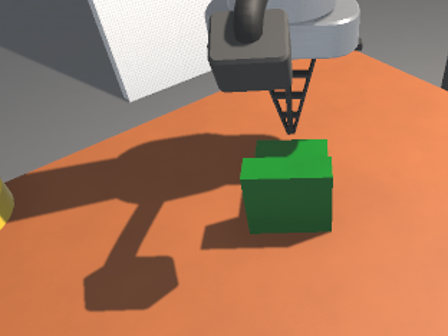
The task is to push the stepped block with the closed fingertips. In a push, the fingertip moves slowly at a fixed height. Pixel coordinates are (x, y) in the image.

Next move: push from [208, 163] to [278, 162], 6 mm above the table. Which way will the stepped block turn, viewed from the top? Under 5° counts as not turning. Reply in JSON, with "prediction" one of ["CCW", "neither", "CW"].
{"prediction": "CW"}
